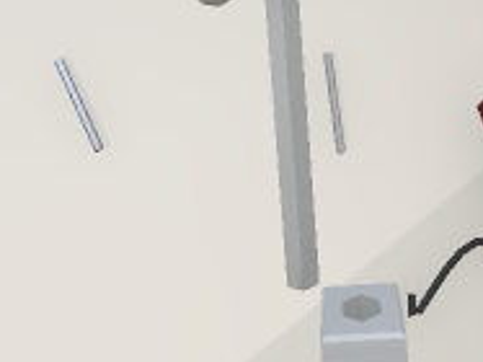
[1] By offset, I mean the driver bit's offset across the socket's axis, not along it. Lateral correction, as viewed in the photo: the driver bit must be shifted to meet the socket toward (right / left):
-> Right
